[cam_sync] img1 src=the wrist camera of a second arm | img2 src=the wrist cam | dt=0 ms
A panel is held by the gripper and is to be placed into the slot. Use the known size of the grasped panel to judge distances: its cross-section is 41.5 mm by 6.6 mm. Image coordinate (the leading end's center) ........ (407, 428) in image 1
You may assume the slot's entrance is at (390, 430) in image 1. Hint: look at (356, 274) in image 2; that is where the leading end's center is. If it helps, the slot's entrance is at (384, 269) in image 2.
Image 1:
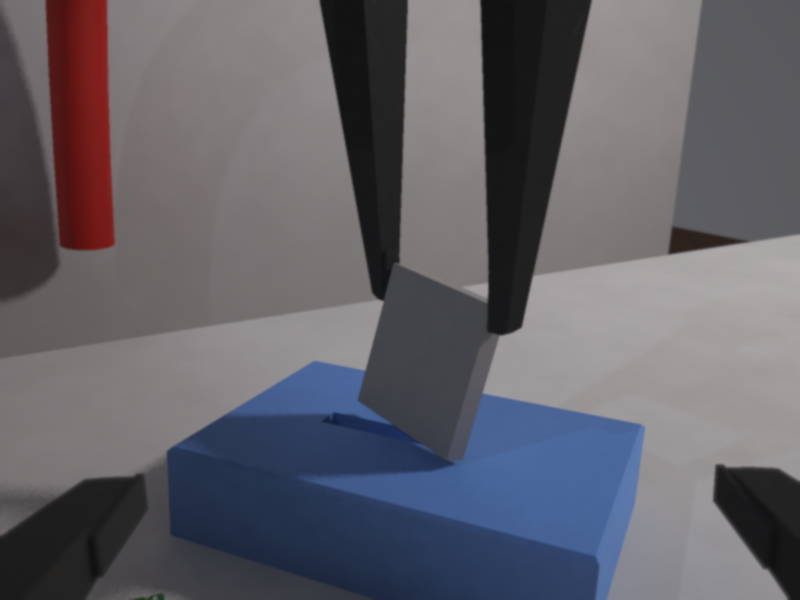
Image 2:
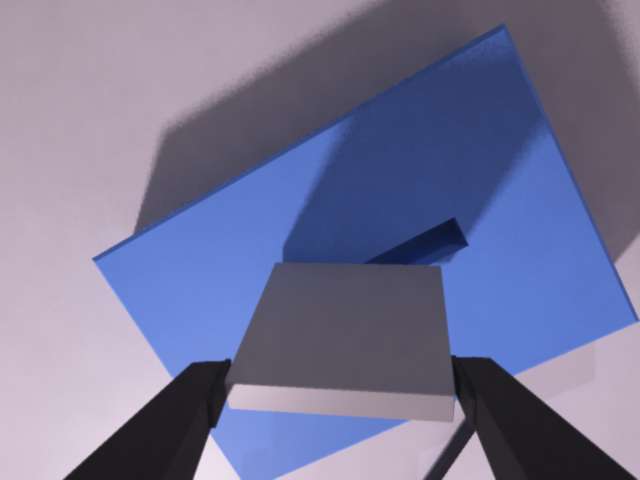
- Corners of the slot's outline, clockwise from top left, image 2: (304, 292), (454, 216), (469, 245), (320, 318)
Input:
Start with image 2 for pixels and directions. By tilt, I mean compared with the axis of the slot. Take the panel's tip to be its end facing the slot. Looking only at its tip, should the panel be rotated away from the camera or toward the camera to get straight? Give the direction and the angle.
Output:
Away from the camera, 12.8°
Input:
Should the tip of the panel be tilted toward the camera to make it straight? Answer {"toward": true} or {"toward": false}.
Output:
{"toward": false}
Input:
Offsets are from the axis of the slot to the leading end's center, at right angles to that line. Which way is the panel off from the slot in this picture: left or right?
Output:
left
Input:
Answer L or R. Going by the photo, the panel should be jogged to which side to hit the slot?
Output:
R
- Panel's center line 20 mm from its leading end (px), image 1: (425, 364)
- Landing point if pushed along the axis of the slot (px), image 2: (356, 270)
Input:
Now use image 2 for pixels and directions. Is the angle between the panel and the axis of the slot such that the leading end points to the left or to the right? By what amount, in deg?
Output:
Right, 4.4 degrees
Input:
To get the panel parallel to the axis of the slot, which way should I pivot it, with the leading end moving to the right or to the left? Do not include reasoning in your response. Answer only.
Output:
Left
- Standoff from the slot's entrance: 3 mm
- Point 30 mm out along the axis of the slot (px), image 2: (390, 314)
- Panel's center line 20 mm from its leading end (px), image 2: (349, 321)
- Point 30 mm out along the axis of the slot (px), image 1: (394, 335)
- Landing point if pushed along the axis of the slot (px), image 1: (406, 439)
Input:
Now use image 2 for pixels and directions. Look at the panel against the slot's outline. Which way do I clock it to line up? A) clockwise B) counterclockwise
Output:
B
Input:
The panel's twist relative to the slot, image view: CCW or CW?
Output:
CW
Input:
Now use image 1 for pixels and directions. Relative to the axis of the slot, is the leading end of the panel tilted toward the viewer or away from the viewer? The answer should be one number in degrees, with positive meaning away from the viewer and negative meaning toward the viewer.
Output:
-5.2
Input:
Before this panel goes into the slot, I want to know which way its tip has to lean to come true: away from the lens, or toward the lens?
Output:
Away from the lens
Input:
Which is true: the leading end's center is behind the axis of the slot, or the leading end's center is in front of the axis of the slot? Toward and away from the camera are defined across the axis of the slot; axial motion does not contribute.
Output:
In front
